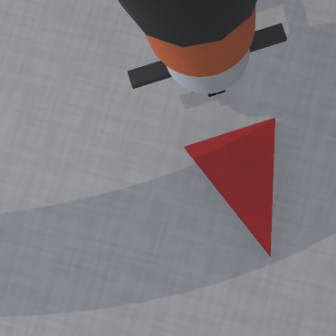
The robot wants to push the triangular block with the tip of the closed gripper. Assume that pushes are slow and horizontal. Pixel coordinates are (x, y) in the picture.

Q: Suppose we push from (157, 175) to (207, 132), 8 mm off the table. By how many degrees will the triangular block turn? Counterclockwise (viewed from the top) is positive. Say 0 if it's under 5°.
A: -26
